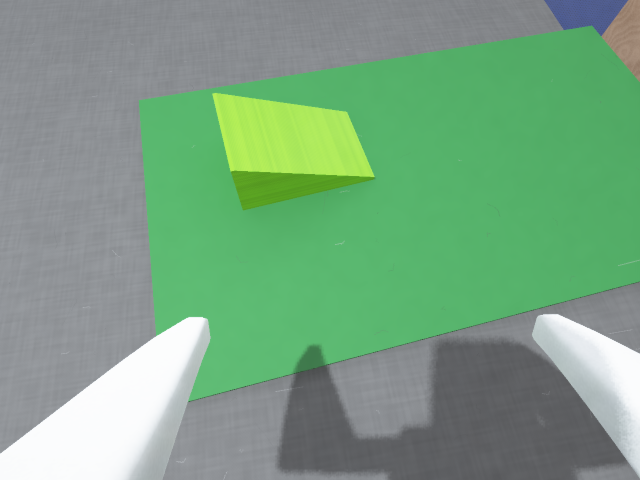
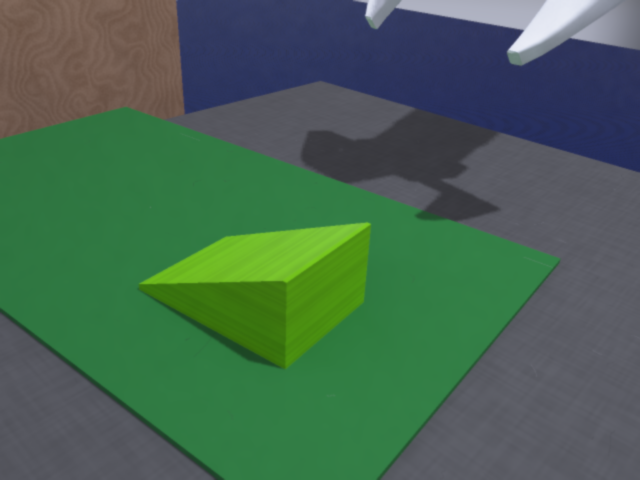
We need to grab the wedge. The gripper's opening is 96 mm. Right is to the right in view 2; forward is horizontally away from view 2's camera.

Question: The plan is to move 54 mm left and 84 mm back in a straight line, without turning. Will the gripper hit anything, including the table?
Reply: No
